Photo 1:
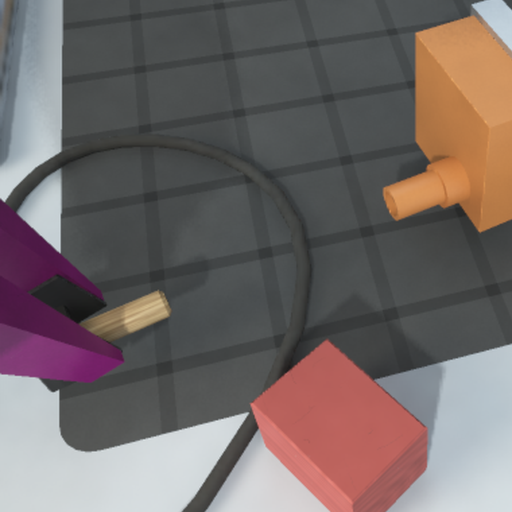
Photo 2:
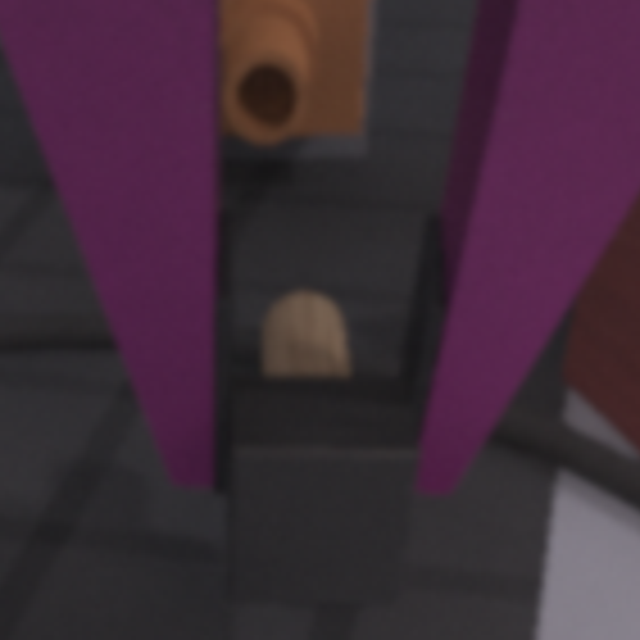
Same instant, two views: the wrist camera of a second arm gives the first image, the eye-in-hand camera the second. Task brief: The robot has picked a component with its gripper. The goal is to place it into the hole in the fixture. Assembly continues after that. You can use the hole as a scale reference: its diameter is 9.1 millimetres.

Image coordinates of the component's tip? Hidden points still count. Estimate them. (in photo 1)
x=167, y=301

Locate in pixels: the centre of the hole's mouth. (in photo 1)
x=390, y=204

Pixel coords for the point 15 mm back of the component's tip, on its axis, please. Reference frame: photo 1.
x=116, y=323

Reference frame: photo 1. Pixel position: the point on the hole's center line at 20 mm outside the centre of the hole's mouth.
x=335, y=225

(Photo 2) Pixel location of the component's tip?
x=302, y=328

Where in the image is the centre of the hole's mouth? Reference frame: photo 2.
x=266, y=98

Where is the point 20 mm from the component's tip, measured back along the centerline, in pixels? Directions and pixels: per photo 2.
x=310, y=426

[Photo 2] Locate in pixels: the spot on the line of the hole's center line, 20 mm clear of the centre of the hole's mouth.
x=265, y=145

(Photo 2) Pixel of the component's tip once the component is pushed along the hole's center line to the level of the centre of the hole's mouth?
x=295, y=97

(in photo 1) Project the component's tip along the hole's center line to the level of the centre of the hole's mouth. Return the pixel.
x=396, y=212

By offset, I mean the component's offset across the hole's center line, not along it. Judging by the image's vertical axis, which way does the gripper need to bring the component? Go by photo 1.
Up

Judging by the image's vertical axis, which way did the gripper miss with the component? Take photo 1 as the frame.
Down

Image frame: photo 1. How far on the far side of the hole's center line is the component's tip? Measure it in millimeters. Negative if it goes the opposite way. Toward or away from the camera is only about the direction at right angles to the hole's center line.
-2.6

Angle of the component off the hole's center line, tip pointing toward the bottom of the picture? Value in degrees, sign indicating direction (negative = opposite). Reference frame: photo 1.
-2.1

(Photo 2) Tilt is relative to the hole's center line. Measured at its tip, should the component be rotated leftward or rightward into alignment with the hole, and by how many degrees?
Rightward, 1.5°

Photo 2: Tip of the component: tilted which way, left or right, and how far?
1.5° to the left
